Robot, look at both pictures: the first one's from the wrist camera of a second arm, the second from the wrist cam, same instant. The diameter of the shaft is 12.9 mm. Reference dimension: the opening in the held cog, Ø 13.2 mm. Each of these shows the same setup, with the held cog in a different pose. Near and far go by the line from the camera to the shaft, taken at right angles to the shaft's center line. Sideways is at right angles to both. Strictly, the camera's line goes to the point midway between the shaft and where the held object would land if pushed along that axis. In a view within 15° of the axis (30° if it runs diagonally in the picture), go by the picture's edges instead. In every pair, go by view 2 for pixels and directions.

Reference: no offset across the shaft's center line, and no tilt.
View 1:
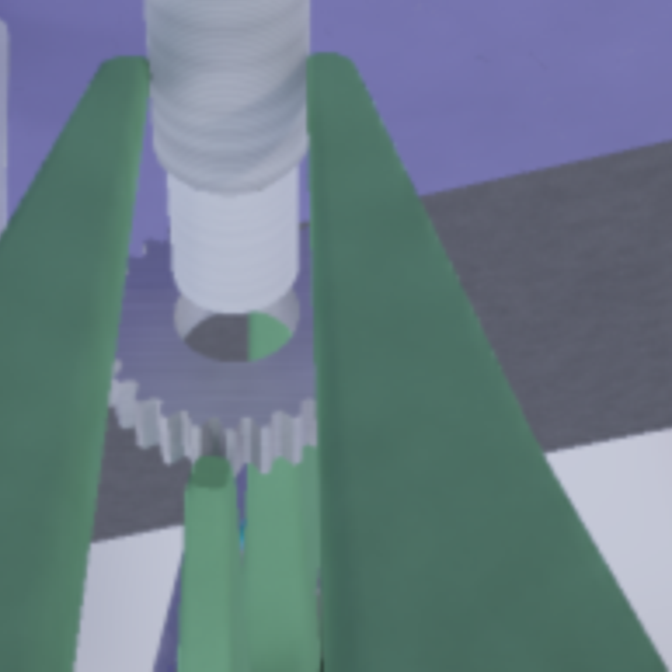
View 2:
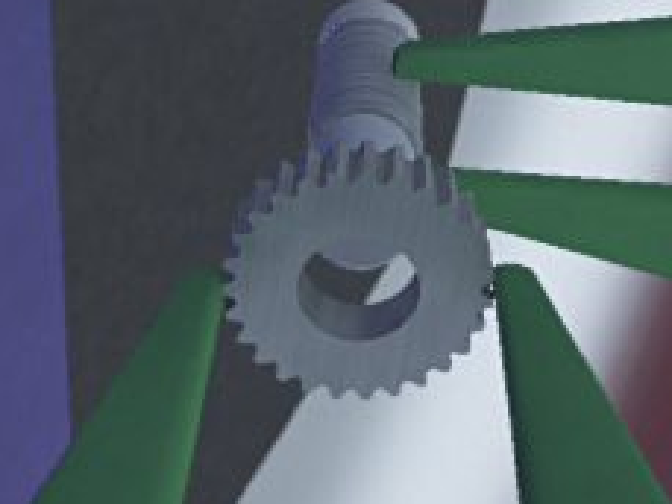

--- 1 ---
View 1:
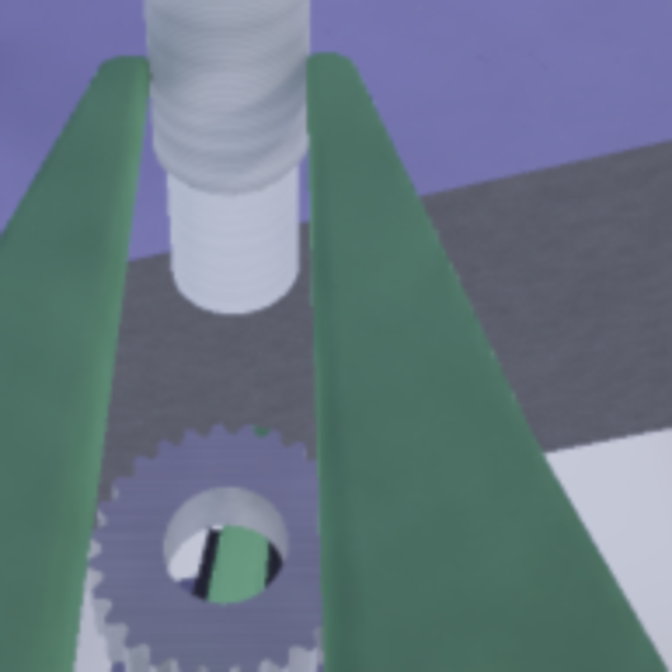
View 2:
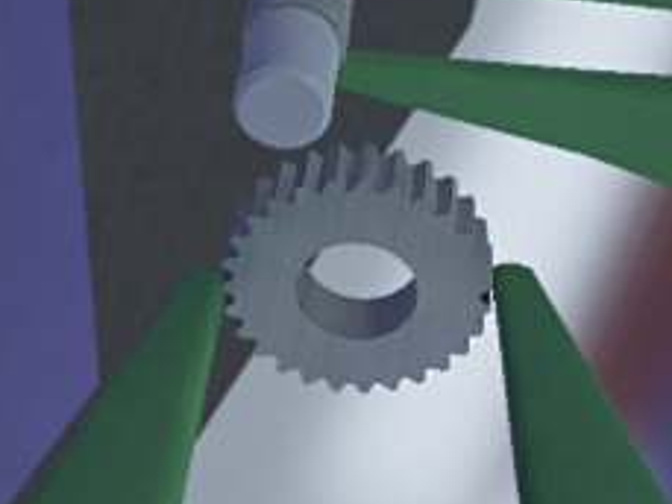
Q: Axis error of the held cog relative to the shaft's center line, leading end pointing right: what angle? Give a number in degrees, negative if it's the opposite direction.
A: 2
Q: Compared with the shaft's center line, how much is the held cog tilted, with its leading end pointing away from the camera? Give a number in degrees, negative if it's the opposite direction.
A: 1
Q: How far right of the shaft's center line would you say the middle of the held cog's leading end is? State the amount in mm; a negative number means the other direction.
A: 11.7

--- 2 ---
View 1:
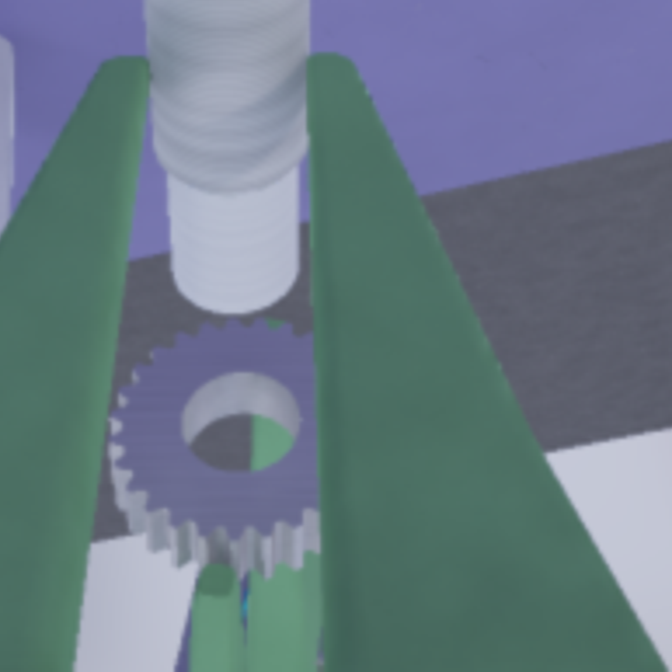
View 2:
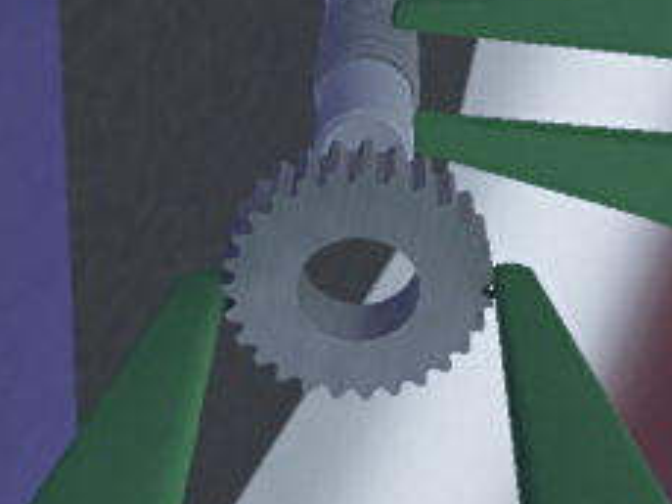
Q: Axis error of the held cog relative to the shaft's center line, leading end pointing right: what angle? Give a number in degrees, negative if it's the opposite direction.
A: 0
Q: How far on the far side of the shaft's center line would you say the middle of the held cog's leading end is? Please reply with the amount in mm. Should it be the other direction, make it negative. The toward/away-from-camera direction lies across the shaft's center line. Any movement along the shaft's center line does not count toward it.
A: 0.1
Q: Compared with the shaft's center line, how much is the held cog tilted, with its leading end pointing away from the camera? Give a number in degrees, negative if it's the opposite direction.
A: 0
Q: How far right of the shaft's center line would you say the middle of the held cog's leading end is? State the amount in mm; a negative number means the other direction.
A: 0.0

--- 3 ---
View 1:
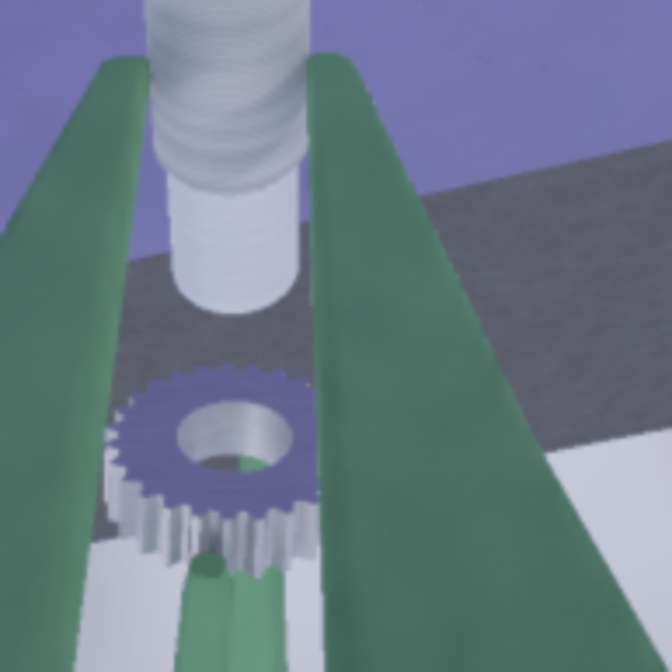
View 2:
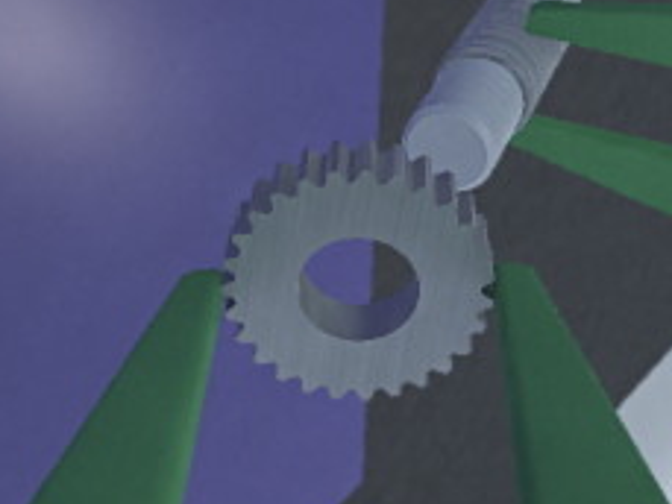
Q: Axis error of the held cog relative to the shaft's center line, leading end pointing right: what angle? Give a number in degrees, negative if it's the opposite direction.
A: -16
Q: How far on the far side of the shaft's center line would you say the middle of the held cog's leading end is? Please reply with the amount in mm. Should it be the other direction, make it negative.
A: -0.2
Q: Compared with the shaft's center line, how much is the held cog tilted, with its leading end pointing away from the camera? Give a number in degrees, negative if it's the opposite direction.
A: 9
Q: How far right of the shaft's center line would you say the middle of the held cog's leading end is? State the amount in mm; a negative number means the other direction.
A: -2.1

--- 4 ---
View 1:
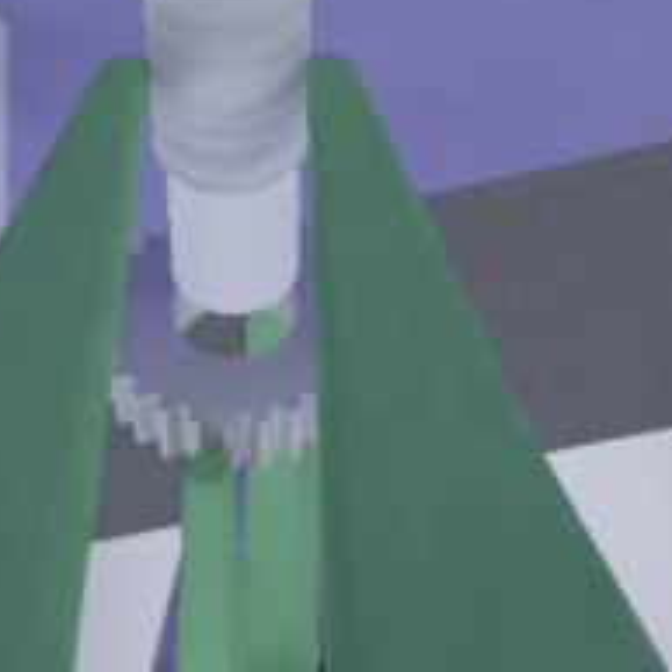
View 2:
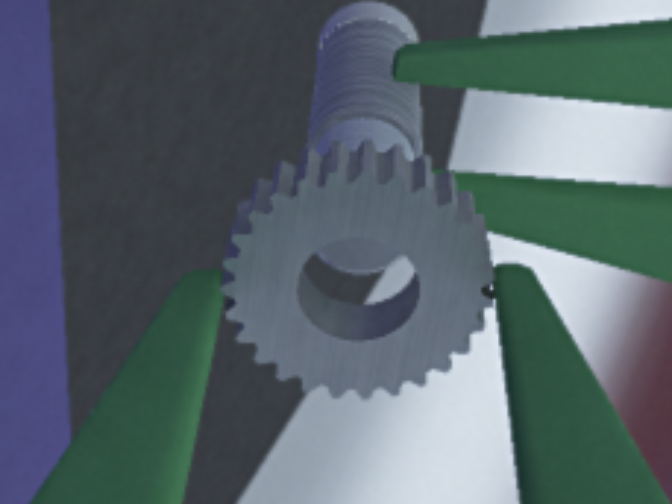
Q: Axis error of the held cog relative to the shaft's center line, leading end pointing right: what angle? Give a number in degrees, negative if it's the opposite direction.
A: 0
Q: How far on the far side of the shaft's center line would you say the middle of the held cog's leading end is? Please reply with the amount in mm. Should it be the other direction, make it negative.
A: -0.1
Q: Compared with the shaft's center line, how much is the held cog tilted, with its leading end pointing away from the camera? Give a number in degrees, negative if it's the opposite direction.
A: 0
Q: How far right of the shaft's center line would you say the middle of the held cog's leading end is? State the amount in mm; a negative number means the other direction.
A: 0.0
